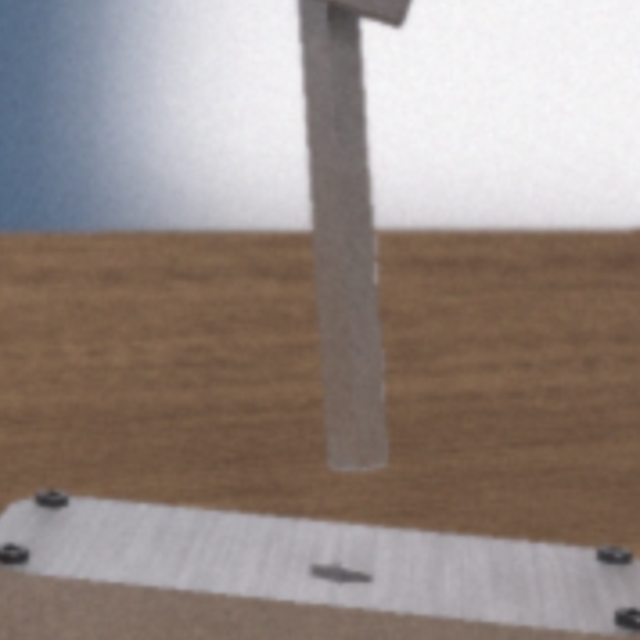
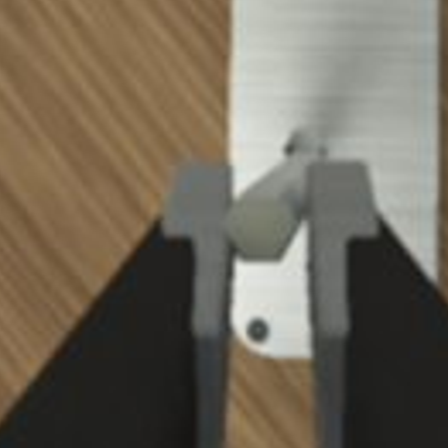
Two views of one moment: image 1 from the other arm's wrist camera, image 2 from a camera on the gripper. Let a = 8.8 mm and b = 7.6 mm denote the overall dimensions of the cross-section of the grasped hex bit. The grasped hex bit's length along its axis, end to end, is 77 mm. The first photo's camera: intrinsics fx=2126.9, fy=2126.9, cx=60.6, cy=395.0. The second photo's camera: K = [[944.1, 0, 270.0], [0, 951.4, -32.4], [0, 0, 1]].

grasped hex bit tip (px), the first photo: [358, 463]
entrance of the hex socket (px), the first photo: [341, 573]
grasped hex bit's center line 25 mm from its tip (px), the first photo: [346, 275]
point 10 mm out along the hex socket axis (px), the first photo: [347, 499]
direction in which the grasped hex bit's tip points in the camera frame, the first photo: [0.09, 0.97, 0.23]
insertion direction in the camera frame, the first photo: [-0.06, 0.98, 0.20]
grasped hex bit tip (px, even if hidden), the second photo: [306, 172]
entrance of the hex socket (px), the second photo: [306, 151]
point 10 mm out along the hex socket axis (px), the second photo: [305, 161]
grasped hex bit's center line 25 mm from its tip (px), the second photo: [296, 184]
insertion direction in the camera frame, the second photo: [0.04, -0.01, 1.00]
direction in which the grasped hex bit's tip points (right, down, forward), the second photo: [0.10, 0.13, 0.99]
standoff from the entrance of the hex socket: 1.48 cm
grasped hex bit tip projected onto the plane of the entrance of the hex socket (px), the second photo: [306, 156]
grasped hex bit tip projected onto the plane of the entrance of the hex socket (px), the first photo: [348, 573]
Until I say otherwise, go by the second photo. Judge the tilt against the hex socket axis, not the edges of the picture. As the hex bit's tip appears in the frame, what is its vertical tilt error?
Tip tilted down
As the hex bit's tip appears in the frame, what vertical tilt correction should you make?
Tip tilted up
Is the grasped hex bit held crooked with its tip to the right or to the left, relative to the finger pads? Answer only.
right
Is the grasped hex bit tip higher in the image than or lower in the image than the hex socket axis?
lower
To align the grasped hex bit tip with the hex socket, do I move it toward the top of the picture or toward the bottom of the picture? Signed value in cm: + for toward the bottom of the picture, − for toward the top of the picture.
-0.10
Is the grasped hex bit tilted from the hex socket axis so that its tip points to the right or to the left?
right
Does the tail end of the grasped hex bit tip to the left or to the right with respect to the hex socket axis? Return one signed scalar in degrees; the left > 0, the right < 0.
+3.4
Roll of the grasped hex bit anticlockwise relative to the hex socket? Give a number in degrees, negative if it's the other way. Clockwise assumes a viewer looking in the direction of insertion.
0.0
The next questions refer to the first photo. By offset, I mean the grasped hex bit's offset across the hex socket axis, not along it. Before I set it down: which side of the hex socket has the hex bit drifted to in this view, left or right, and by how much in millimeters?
Right, 1.0 millimeters
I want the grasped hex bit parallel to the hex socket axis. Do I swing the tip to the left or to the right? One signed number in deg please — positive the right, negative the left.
-8.4
